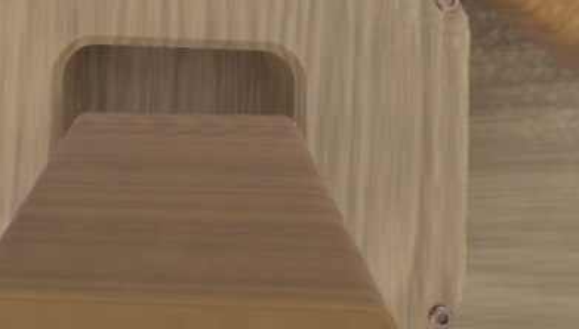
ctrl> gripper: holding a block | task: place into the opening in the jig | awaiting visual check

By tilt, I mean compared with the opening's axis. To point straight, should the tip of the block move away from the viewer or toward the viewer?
away
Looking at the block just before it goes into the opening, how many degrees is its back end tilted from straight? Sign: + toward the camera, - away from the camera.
-4°
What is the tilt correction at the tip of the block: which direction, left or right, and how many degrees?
Left, 6°
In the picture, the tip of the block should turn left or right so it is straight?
left
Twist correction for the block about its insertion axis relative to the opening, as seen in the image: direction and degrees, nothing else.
clockwise 2°
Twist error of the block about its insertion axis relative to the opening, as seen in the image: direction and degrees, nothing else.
counterclockwise 2°
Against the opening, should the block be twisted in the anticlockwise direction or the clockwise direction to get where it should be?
clockwise
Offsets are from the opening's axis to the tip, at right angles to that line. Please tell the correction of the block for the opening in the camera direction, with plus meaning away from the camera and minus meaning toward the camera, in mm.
-7 mm
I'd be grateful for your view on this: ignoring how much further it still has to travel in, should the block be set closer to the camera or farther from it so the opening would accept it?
closer
